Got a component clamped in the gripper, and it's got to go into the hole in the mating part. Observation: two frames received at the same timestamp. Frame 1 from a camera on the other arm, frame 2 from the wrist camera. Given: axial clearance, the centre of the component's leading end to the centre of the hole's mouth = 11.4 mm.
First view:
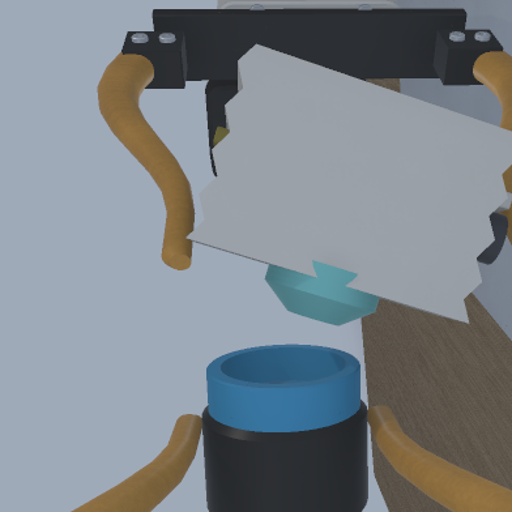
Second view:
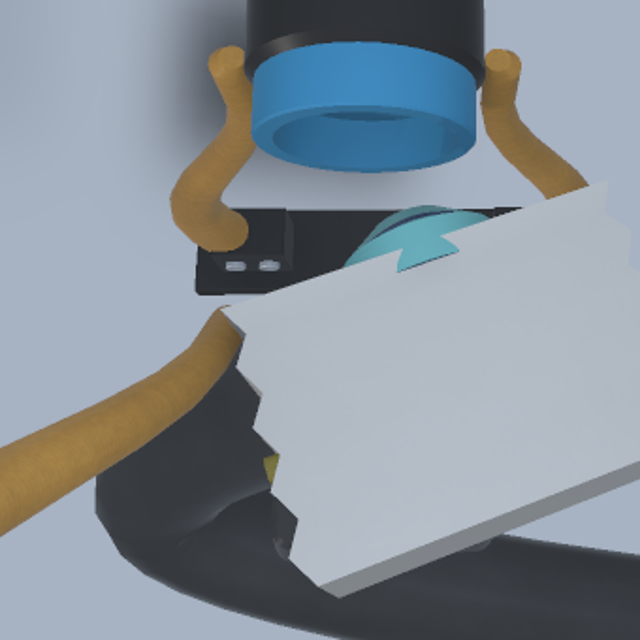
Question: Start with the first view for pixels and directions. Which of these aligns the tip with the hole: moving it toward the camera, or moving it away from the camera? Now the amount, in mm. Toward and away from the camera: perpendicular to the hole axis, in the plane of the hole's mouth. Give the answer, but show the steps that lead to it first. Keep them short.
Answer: The first view: tip at [313, 318], hole at [283, 364]
The second view: tip at [408, 223], hole at [365, 142]
Let g be the gap along the axis, d the offset away from the first view's camera, and s the offset to the right in the first view
s ≈ 6.6 mm
In the first view it looks 9.4 mm out along the axis: 0.96 g + 0.29 d - 0.01 s = 9.4
In the second view it looks 12.5 mm out along the axis: 0.95 g - 0.31 d - 0.01 s = 12.5
Solving: g = 11.5 mm, d = -5.4 mm
=> away, 5.4 mm

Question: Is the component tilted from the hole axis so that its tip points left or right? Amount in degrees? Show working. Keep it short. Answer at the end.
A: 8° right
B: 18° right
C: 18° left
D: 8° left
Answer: Tip at [313, 318]
30 mm back along its center line: [354, 180]
If it were straight, that would be at [309, 173]
The difference has a component of 45.6 px right
At about 4.86 px/mm, that's 45.6 / 4.86 = 9.4 mm
Its tail end leans asin(9.4 / 30) = 18° that way, so its tip points left
=> C

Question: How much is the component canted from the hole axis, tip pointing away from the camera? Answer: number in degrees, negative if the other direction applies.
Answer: -10
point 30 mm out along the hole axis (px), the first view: [279, 227]
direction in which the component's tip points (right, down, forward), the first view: [-0.29, 0.96, 0.03]
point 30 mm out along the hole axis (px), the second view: [362, 339]
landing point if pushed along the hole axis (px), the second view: [408, 153]
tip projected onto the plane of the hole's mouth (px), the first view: [314, 370]
